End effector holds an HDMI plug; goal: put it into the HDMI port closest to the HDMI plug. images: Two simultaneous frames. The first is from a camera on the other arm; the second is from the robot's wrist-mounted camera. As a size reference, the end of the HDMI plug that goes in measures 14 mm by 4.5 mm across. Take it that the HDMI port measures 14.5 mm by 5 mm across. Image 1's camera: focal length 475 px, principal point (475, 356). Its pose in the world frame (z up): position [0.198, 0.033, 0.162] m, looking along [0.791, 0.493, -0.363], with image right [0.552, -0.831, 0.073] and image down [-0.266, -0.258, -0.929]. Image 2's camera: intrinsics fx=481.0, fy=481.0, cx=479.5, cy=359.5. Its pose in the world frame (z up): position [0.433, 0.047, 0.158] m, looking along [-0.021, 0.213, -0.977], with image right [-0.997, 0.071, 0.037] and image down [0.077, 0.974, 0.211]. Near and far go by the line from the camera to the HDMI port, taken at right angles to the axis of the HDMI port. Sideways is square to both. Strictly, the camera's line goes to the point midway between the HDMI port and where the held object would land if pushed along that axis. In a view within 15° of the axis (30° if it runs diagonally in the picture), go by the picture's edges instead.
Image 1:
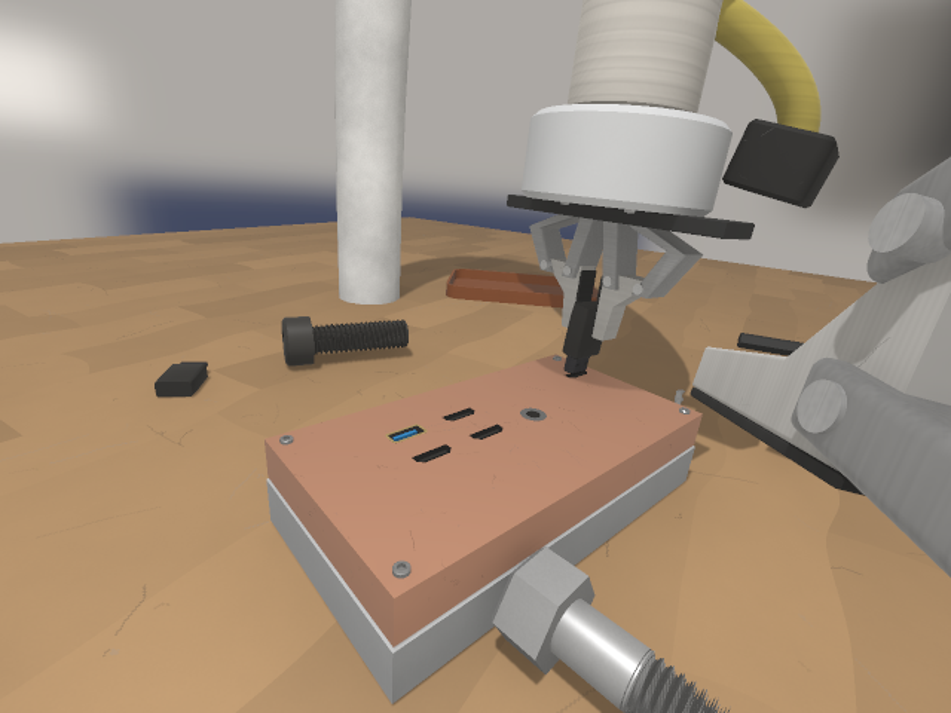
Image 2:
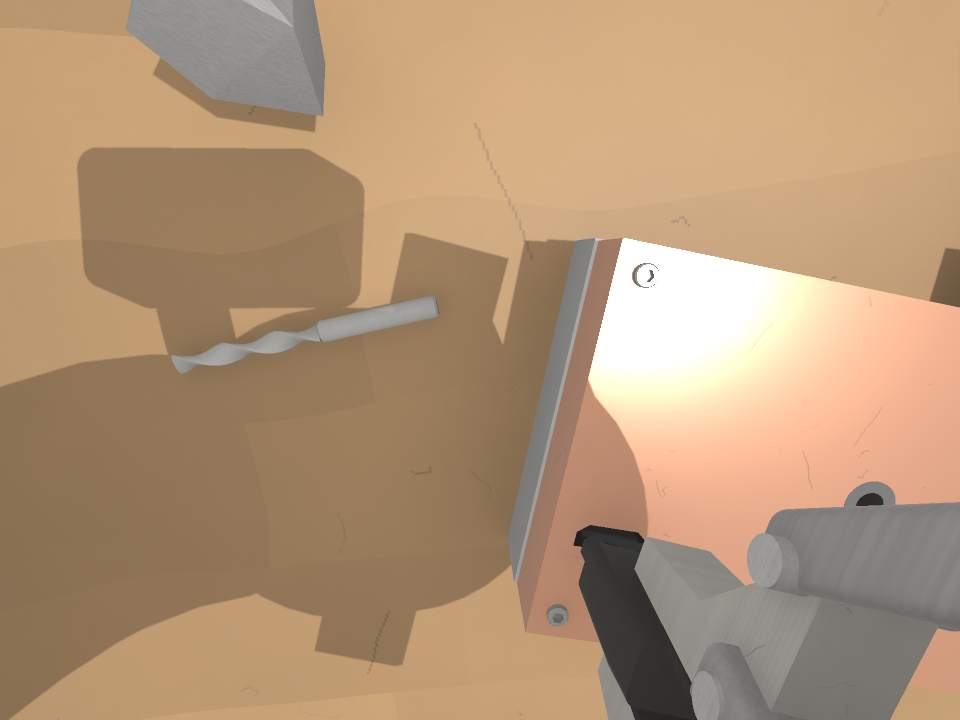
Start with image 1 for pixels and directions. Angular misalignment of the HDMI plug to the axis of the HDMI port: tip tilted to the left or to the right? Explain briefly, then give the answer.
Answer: Tip at (576, 370)
30 mm back along its center line: (590, 312)
If it were straight, that would be at (585, 311)
The difference has a component of 5.2 px to the right
At about 2.2 px/mm, that's 5.2 / 2.2 = 2.4 mm
Its tail end leans asin(2.4 / 30) = 5° that way, so its tip points to the left
Final answer: left
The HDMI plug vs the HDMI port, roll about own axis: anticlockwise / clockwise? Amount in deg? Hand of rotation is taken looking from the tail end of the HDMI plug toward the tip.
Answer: 3° clockwise
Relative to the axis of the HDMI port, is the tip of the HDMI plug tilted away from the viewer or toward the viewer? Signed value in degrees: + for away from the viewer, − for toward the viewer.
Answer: 1
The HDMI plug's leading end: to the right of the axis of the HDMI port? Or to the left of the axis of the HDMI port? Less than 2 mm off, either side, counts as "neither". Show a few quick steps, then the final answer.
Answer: Tip at (576, 370), HDMI port at (577, 374)
Gap along the axis ≈ 2.2 mm
Pushed straight in, it lands at (575, 374)
Its miss has a component of 1.4 px to the left
Scale that way ≈ 2.08 px/mm
Offset = 1.4 / 2.08 = 0.7 mm
Final answer: neither
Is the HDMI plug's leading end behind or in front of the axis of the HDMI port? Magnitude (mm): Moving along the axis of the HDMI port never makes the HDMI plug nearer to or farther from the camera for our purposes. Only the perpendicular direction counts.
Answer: 0.4 mm in front
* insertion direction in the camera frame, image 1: [-0.07, 0.93, 0.36]
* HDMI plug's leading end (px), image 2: (617, 548)
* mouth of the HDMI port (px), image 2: (611, 539)
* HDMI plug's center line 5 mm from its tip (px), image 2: (625, 562)
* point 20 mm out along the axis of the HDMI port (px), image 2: (649, 612)
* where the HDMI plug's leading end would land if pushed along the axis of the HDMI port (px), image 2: (614, 541)
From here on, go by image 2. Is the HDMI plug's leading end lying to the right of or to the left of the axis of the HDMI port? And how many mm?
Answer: 0.3 mm right
